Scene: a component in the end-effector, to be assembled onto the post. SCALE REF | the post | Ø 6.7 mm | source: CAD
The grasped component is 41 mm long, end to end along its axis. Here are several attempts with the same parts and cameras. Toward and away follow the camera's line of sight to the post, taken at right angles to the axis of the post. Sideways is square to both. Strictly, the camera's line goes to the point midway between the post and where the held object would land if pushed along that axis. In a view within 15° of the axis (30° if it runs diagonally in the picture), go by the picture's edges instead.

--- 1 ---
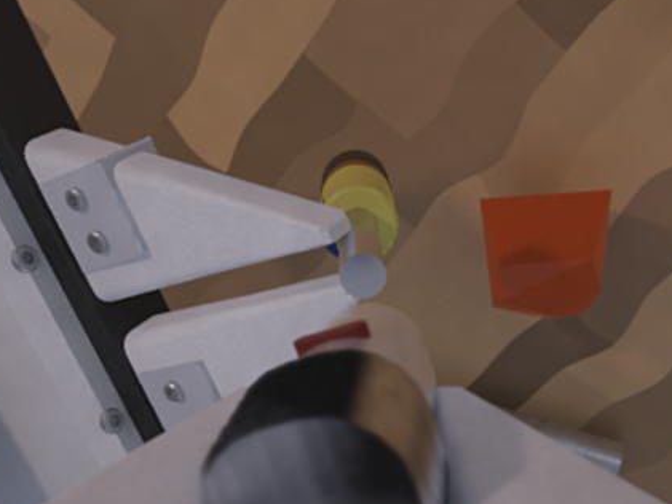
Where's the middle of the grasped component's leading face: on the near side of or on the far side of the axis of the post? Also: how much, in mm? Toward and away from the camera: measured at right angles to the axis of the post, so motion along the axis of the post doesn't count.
far side, 1 mm

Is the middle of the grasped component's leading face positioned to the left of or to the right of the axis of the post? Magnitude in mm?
0 mm

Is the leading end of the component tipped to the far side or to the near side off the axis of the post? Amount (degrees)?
far side, 3 degrees
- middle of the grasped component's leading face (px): (372, 355)
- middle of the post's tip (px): (362, 275)
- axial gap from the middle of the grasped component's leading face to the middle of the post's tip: 27 mm

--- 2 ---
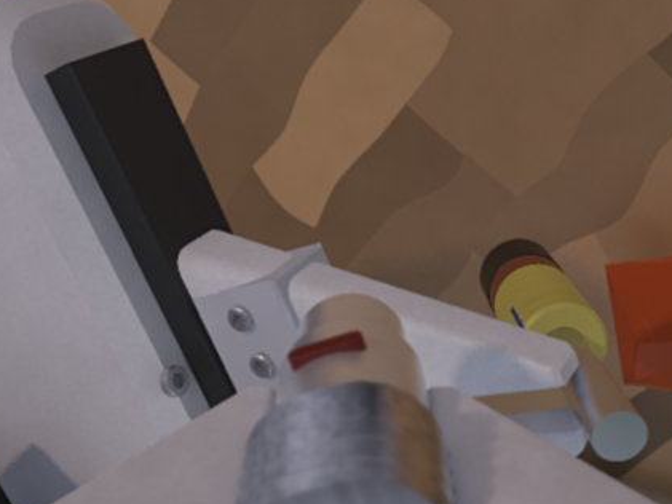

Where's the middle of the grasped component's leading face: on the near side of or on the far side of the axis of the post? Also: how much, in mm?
near side, 24 mm

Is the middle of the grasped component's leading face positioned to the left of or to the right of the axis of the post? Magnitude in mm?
left, 25 mm

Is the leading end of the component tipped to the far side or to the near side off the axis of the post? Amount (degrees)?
near side, 5 degrees
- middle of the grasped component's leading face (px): (350, 342)
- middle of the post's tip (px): (619, 436)
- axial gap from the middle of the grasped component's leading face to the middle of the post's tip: 1 mm

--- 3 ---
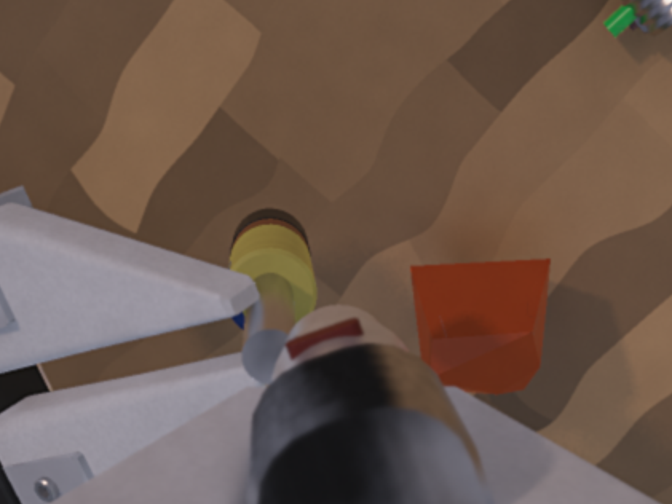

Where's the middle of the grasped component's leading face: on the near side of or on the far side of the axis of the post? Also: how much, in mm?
far side, 1 mm

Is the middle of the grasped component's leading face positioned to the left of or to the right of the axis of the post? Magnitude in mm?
right, 8 mm

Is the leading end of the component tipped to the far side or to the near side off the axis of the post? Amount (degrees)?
0 degrees
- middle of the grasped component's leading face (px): (337, 357)
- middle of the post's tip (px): (270, 356)
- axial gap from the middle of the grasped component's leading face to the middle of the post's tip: 1 mm

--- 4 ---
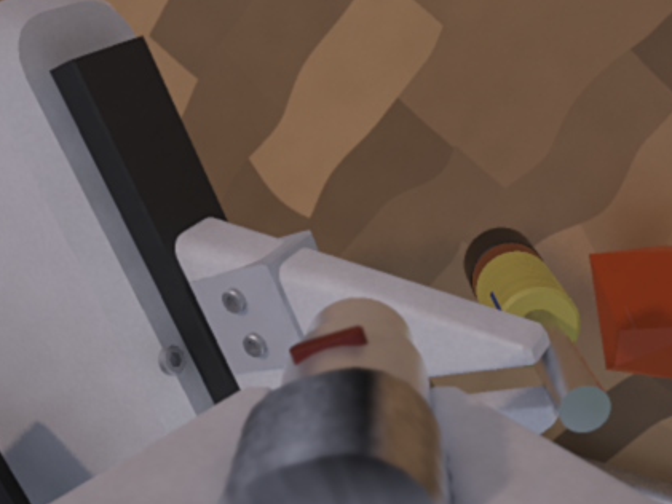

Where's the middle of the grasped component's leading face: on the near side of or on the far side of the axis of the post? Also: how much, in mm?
near side, 22 mm

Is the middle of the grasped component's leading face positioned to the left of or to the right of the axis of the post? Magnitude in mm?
left, 23 mm

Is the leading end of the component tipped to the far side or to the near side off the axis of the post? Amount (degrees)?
0 degrees
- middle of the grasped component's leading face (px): (358, 348)
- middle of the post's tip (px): (584, 409)
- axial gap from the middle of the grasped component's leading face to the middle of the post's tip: 9 mm

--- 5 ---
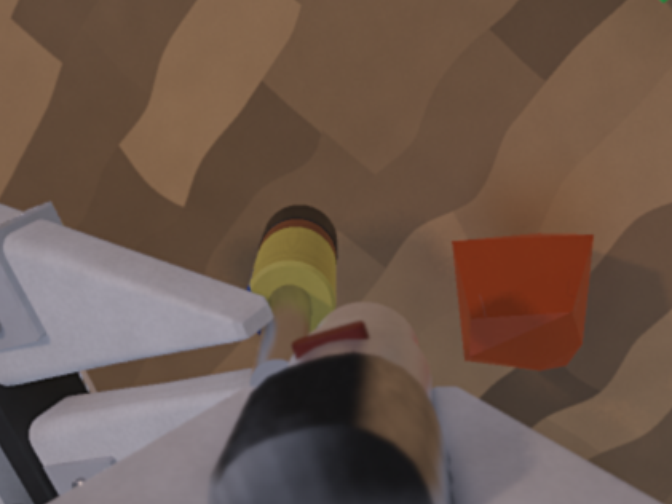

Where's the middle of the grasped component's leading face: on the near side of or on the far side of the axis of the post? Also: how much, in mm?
near side, 5 mm

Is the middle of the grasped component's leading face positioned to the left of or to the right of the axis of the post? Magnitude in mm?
right, 10 mm

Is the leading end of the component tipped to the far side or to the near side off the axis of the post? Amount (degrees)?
far side, 1 degree
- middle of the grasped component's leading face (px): (364, 353)
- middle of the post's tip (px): (277, 385)
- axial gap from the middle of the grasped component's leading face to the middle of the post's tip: 2 mm

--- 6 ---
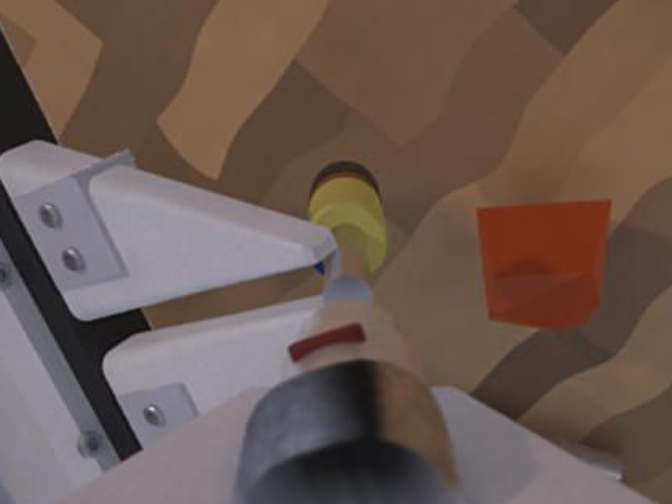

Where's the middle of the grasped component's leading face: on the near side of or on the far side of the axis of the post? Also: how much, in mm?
0 mm

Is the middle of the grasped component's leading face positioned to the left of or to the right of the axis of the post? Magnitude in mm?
0 mm

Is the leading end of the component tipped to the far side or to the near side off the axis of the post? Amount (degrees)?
0 degrees
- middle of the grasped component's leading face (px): (349, 351)
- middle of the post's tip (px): (348, 299)
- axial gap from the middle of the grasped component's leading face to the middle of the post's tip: 19 mm

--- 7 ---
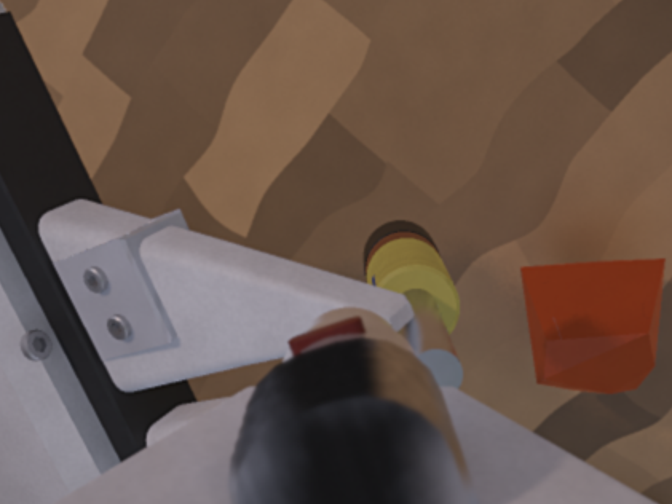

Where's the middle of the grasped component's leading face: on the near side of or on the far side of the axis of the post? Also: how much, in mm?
near side, 5 mm

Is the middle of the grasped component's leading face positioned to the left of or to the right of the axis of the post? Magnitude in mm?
left, 10 mm

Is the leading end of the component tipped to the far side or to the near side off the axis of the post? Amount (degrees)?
far side, 2 degrees
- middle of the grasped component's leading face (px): (349, 359)
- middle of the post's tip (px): (435, 375)
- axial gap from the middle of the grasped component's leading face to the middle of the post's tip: 4 mm

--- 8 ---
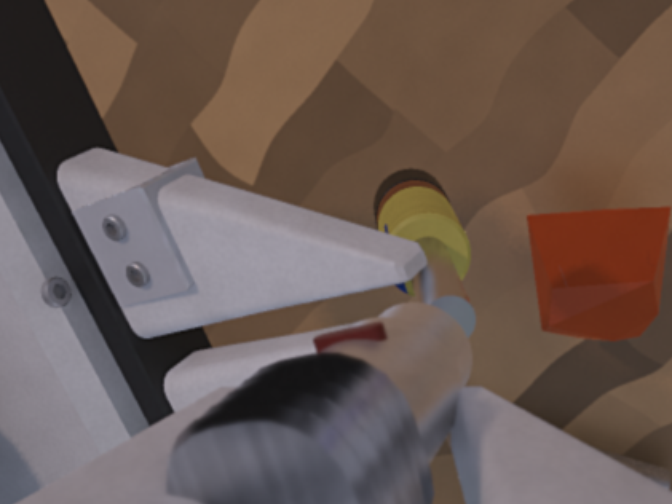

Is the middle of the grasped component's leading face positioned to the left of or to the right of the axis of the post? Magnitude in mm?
left, 5 mm

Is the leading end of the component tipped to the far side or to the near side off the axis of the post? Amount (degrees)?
far side, 7 degrees
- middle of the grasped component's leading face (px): (418, 354)
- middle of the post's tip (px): (449, 321)
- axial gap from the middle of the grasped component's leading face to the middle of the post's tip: 11 mm
